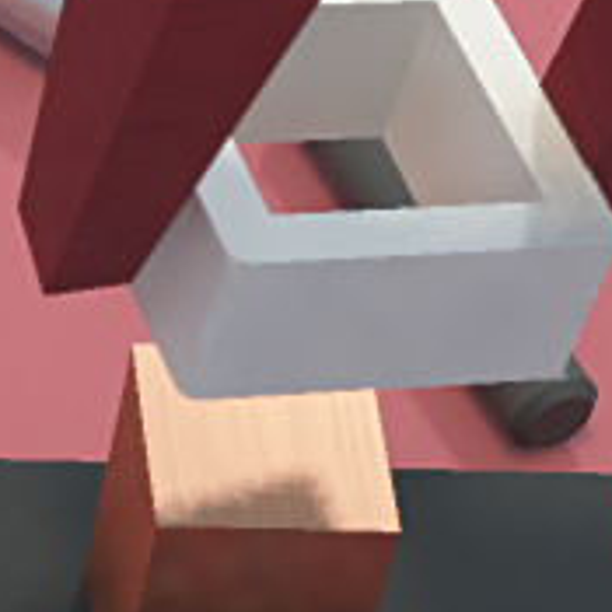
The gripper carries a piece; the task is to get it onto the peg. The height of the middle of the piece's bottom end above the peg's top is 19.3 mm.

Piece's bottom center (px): [302, 243]
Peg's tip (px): [264, 435]
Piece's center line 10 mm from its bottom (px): [343, 134]
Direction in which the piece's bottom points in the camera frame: [-0.18, 0.73, 0.66]
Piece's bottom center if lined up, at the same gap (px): [310, 246]
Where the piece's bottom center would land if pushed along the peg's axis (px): [256, 432]
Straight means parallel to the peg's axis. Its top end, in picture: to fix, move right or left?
left
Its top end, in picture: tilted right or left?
right
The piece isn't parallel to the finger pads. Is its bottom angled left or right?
Left
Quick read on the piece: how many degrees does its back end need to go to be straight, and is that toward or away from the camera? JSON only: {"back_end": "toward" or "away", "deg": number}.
{"back_end": "toward", "deg": 5}
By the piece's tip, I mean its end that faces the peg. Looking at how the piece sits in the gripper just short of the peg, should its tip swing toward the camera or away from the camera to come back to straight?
Its tip should swing 5° away from the camera.
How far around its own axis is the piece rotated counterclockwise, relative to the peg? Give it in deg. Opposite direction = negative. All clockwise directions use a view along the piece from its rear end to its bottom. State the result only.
13
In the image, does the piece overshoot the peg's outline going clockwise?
No.
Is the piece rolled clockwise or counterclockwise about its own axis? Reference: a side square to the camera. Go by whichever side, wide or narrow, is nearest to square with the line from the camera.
Counterclockwise
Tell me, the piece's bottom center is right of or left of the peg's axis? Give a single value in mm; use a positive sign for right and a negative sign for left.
-0.5
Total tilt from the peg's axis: 7 degrees
